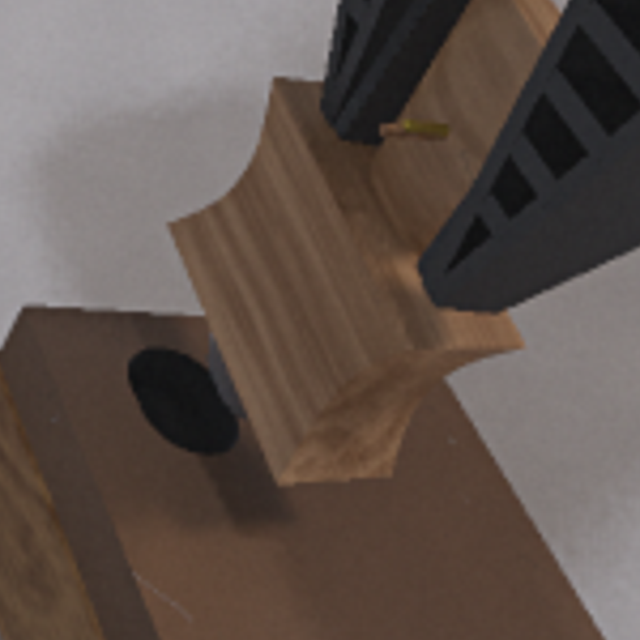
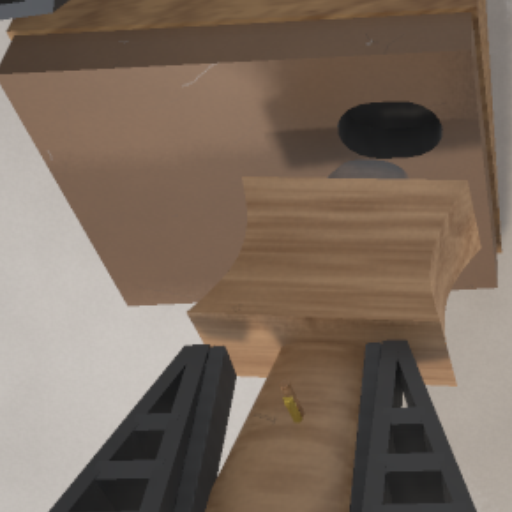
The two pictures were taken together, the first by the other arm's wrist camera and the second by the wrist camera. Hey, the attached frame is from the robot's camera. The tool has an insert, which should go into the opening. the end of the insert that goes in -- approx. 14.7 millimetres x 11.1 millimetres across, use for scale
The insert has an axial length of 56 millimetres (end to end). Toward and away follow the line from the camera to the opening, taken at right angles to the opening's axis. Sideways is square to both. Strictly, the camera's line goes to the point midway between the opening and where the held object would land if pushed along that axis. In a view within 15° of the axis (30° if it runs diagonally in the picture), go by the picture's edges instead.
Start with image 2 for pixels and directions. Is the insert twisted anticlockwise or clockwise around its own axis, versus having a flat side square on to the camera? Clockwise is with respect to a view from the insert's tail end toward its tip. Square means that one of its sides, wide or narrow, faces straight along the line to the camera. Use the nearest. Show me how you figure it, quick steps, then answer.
Across its tip, its midline runs from (337, 178) to (409, 179)
Square to the camera, that would run from (337, 169) to (409, 188)
So it's rolled about 22° anticlockwise
Final answer: anticlockwise

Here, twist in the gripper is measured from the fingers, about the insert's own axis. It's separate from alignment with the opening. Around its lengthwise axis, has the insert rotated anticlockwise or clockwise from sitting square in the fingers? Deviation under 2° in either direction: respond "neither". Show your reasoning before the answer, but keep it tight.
Across its tip, its midline runs from (337, 178) to (409, 179)
Square in the fingers, that would run from (337, 176) to (409, 182)
So it's rolled about 6° anticlockwise
Final answer: anticlockwise

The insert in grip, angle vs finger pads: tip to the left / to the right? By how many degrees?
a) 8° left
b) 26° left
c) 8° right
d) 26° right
c

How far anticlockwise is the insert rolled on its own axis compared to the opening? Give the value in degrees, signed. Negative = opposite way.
3

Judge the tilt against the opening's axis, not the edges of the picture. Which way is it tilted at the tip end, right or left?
right

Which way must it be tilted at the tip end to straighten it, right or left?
left

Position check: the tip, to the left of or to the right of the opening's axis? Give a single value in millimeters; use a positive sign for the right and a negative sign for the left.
-1.9

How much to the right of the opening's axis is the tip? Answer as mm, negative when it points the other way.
-1.9

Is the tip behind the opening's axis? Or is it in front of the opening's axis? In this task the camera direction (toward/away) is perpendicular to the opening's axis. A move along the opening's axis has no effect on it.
behind

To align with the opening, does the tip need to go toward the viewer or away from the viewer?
toward
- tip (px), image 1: (245, 381)
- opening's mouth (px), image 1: (183, 399)
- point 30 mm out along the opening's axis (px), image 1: (306, 212)
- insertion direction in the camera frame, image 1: [-0.43, 0.69, 0.59]
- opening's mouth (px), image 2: (390, 130)
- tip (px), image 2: (373, 179)
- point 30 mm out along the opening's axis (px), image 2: (375, 286)
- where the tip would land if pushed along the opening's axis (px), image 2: (376, 148)
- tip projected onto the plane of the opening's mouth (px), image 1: (220, 418)
